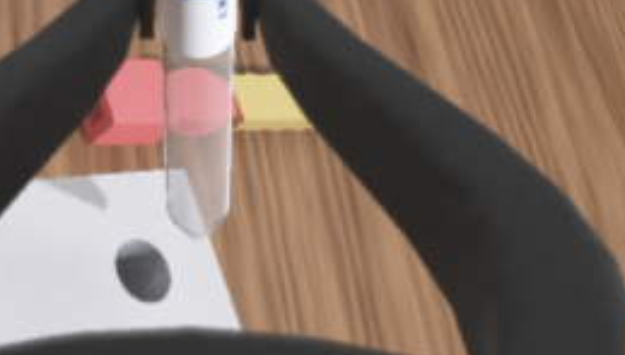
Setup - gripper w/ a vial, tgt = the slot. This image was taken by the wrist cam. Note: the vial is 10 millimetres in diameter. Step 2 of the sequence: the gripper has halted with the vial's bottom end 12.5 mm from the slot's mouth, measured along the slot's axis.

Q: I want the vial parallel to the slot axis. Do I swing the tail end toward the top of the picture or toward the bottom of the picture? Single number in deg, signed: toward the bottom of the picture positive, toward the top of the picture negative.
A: +25

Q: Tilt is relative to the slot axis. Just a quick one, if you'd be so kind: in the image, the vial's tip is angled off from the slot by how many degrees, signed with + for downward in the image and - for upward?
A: +25°

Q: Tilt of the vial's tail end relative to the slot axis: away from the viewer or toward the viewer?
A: toward

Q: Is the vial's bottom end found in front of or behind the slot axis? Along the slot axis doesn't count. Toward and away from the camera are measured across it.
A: behind

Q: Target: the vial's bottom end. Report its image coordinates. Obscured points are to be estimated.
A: [197, 234]

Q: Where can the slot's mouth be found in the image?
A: [143, 270]

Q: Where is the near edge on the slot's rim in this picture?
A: [122, 286]

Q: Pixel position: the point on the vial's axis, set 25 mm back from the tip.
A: [197, 144]

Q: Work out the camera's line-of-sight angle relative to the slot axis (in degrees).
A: 42

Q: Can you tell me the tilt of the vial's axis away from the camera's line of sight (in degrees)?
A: 32

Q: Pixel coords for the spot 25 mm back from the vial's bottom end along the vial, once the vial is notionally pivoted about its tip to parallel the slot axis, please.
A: [291, 165]

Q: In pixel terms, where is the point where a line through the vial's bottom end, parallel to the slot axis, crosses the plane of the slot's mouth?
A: [154, 265]

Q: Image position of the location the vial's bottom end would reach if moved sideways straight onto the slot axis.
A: [185, 239]
